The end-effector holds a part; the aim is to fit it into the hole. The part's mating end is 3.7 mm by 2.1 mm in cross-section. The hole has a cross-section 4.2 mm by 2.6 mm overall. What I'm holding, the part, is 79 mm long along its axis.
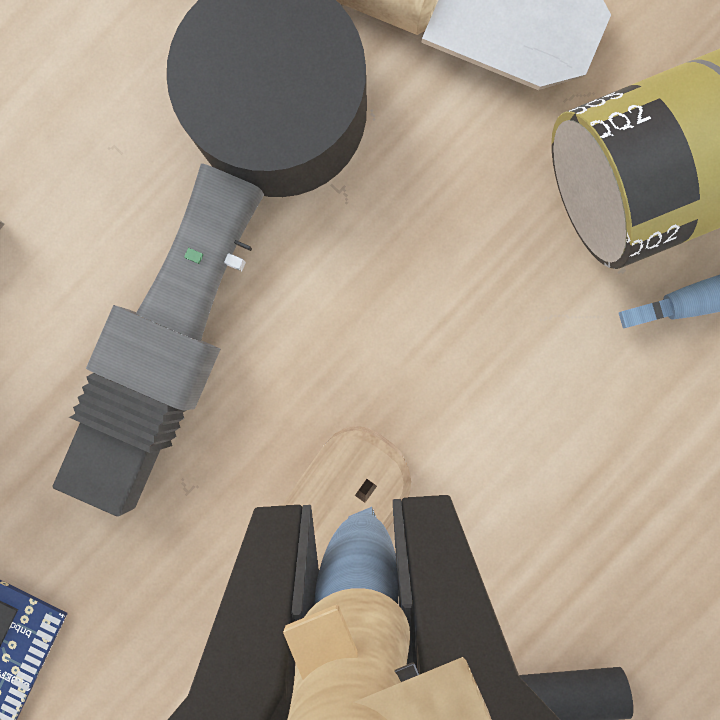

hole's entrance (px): (365, 490)
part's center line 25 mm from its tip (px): (359, 559)
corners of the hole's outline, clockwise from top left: (366, 478), (377, 486), (365, 503), (354, 495)
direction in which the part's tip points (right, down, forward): [0.02, 0.02, 1.00]
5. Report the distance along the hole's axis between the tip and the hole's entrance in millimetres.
Can't tell exactly from nearly end-on: about 31 to 47 mm. A side view would settle it.
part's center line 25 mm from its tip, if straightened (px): (359, 559)
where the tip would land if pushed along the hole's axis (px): (366, 481)
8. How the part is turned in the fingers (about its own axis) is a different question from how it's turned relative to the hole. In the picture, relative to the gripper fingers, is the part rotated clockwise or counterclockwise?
It's rotated counterclockwise.
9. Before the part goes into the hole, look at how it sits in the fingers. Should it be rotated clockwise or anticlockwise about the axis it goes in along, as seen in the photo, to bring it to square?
It should be rotated clockwise.
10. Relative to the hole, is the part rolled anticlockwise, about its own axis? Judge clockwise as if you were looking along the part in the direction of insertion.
no
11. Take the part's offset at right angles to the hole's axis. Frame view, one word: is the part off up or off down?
up
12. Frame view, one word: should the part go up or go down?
down
